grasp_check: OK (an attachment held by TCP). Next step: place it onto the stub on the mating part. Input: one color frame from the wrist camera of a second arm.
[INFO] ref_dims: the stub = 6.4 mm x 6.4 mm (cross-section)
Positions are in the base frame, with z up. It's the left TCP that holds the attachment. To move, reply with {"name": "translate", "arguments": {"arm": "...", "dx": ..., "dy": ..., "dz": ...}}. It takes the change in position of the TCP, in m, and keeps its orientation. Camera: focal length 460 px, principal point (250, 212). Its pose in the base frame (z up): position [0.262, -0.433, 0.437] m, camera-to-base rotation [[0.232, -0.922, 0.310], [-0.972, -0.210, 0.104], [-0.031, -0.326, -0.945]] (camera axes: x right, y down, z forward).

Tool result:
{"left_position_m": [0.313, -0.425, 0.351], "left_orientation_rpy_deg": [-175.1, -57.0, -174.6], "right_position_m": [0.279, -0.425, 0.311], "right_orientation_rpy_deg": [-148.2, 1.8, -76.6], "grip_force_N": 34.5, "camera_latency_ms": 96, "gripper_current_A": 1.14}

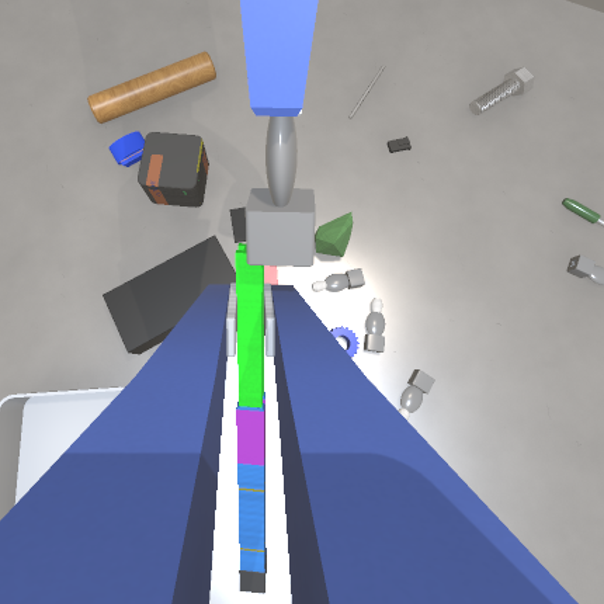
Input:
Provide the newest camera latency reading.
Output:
96 ms
